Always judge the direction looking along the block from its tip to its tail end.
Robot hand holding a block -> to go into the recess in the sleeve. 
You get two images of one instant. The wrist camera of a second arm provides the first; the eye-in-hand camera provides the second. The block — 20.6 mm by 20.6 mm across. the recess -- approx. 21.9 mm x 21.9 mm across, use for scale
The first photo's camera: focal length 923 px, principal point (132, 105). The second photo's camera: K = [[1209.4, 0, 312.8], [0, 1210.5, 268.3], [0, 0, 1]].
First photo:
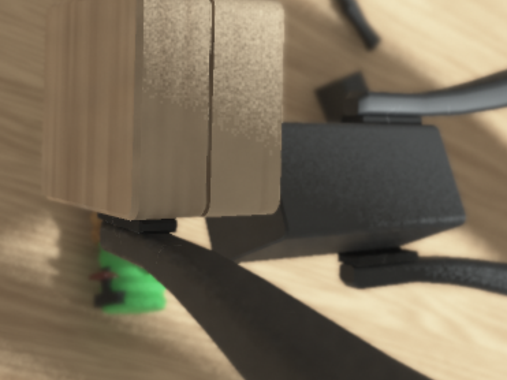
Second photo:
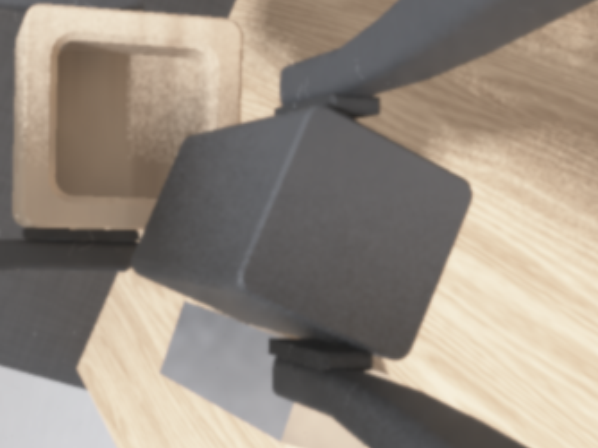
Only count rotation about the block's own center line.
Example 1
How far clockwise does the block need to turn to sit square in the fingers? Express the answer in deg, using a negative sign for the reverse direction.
23
